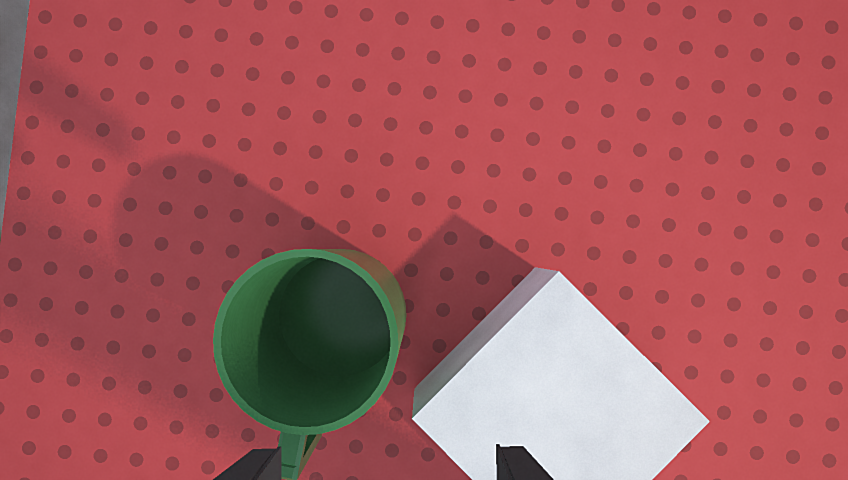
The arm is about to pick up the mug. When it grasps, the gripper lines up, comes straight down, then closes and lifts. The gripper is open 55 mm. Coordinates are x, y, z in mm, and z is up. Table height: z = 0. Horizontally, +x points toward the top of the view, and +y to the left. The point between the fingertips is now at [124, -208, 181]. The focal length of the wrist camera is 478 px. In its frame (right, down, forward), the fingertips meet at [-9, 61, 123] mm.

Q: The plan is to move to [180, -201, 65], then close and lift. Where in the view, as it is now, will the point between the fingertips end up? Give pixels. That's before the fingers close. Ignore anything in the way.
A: [392, 255]

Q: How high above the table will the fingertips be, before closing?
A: 65 mm

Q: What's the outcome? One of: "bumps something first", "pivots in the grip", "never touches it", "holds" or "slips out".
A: bumps something first

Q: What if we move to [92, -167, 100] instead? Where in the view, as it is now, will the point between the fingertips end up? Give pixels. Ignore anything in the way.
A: [306, 462]
